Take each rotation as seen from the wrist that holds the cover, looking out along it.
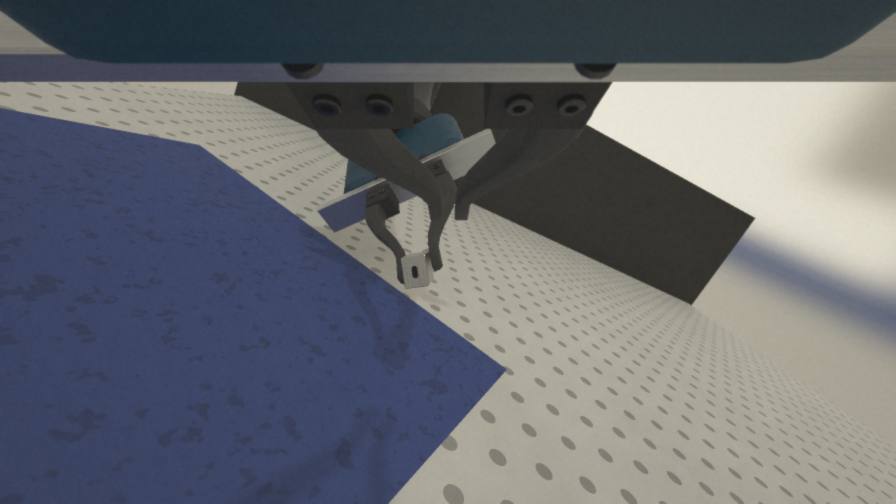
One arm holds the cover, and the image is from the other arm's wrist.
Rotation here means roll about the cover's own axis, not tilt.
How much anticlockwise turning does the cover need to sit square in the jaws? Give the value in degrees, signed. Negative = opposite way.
-15.3
